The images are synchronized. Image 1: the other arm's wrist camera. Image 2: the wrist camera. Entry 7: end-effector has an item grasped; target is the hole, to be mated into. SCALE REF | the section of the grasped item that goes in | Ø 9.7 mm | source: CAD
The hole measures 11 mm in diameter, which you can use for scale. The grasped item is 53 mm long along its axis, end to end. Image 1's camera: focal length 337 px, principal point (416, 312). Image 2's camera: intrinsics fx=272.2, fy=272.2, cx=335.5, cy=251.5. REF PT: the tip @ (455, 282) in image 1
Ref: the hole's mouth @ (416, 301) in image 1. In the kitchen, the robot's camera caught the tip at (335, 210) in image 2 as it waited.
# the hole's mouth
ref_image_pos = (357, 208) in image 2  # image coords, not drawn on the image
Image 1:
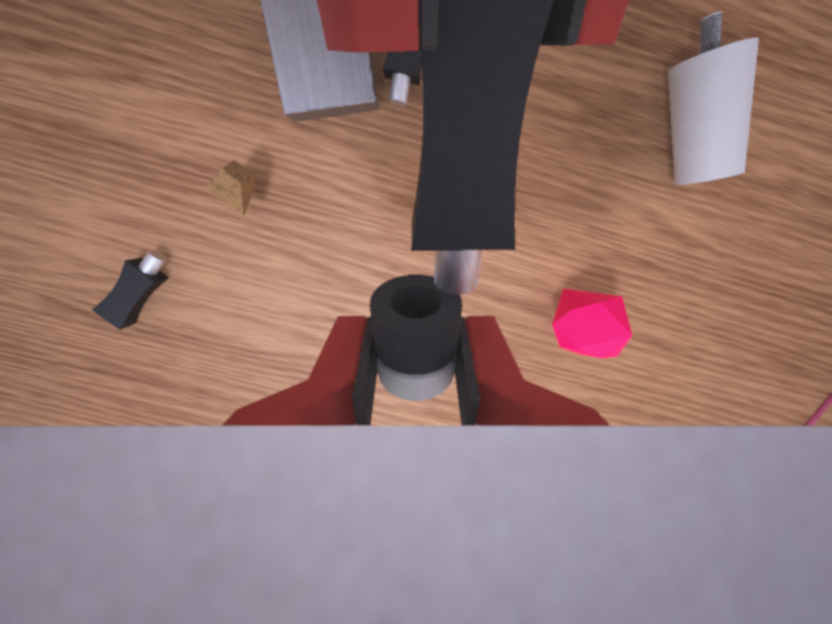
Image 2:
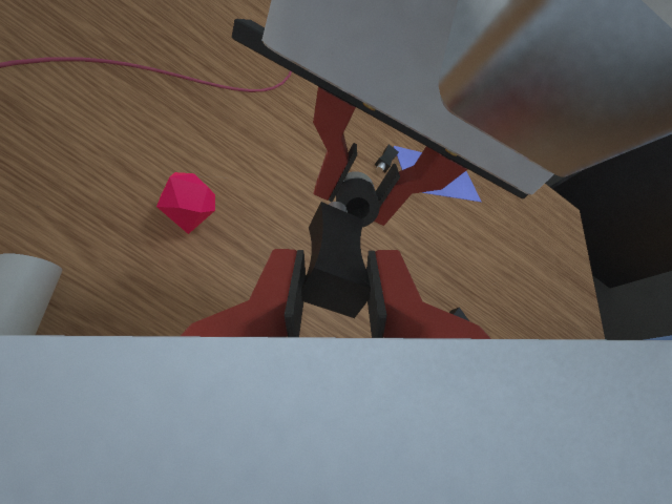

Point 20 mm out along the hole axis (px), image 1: (416, 213)
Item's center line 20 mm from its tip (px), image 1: (463, 192)
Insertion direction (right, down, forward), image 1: [0.00, 0.75, 0.66]
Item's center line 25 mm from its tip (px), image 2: (335, 241)
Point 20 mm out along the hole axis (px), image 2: (361, 230)
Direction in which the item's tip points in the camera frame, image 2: [0.00, -0.58, 0.82]
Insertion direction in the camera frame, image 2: [0.00, -0.56, 0.83]
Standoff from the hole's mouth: 0.18 cm
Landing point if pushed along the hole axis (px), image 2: (335, 209)
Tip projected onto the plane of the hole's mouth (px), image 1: (455, 288)
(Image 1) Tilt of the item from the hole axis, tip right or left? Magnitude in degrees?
0.7 degrees right
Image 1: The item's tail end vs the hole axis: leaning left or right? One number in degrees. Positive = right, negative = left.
-0.7
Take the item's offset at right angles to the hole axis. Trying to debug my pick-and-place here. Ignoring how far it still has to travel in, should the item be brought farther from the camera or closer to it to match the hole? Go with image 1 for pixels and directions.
Closer
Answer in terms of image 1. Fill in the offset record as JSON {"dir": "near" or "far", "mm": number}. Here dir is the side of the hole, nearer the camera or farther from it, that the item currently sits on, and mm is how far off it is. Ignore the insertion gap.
{"dir": "far", "mm": 5.0}
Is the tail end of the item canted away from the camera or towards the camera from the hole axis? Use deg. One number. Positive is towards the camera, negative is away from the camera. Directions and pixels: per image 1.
-1.3
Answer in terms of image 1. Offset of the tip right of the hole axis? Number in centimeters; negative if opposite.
0.84
